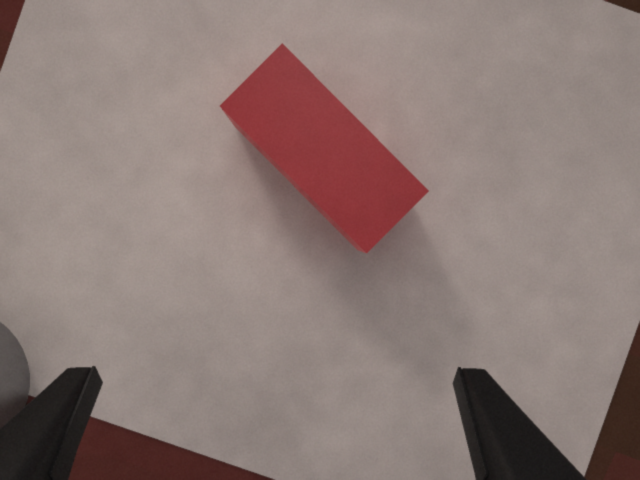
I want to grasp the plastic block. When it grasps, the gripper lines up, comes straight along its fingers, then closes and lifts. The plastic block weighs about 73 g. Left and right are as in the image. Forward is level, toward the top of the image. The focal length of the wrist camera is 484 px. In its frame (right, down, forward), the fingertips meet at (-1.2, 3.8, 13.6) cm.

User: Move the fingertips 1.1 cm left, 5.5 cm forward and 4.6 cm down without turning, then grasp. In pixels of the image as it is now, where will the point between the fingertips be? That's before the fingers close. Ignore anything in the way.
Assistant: (258, 191)

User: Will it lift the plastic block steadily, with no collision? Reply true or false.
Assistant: false

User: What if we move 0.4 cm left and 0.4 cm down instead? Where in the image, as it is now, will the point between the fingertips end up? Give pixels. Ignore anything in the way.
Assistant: (266, 370)

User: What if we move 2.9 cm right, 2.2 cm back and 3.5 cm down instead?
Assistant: (366, 406)

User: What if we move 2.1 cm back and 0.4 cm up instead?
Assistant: (277, 455)

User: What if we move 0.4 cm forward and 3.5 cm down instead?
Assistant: (285, 335)

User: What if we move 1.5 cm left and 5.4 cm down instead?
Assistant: (251, 334)

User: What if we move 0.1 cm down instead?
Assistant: (278, 373)

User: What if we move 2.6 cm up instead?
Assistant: (269, 407)

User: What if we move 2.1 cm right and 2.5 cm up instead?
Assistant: (362, 404)
